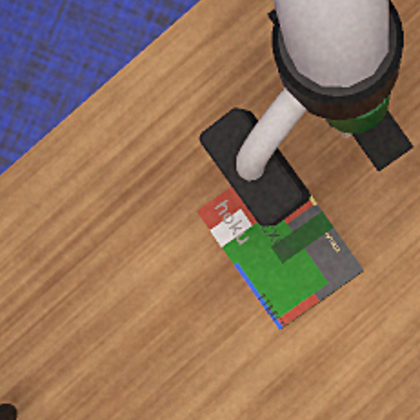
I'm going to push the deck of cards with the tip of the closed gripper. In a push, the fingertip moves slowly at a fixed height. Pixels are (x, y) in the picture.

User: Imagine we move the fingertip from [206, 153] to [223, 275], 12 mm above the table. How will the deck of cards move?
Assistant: It slides, and turns counterclockwise by about 45° (seen from above).
